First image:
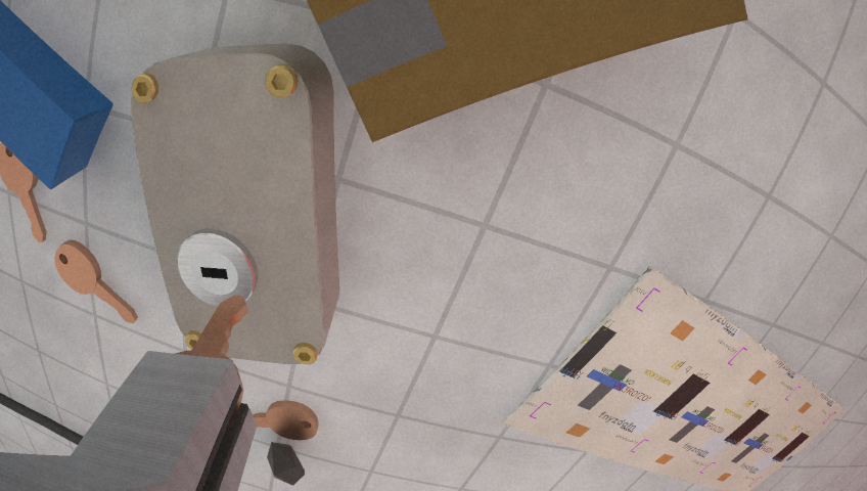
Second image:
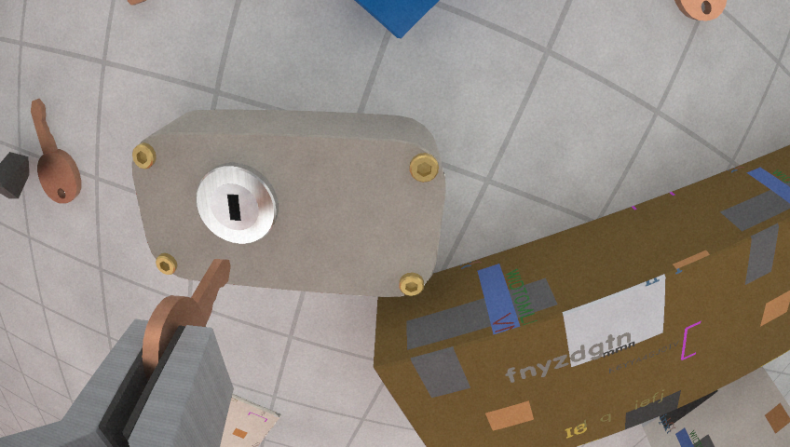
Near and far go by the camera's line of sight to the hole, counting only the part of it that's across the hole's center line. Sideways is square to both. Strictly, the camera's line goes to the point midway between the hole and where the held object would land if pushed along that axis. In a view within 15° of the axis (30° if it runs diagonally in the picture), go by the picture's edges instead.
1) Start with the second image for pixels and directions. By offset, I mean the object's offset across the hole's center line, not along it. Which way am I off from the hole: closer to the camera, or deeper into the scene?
Deeper into the scene.

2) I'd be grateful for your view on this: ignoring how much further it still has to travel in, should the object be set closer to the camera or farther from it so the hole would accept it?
closer

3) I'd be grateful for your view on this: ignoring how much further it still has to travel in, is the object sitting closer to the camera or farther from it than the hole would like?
farther

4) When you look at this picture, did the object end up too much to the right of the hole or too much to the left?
right
